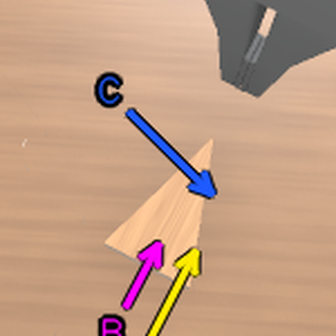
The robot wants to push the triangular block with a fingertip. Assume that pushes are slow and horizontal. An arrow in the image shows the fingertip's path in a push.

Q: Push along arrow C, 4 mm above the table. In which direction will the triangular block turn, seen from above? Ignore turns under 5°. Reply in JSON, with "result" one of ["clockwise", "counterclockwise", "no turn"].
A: {"result": "clockwise"}
